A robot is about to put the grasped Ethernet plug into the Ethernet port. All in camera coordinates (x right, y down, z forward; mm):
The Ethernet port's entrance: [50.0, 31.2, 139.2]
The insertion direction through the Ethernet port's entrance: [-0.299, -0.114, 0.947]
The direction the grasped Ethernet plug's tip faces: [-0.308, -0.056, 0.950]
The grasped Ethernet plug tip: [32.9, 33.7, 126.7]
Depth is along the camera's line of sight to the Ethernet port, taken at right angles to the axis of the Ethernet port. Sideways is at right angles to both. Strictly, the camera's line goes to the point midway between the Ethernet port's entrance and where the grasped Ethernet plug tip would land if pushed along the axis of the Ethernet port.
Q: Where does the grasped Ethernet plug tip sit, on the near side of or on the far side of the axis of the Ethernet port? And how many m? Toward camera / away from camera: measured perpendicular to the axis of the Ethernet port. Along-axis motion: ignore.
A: 0.0166 m to the near side
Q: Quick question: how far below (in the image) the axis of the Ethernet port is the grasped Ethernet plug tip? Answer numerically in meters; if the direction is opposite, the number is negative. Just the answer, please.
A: +0.0114
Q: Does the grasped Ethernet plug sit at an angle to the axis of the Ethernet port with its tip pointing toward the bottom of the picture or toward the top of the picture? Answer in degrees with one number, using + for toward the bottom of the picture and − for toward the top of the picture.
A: +3
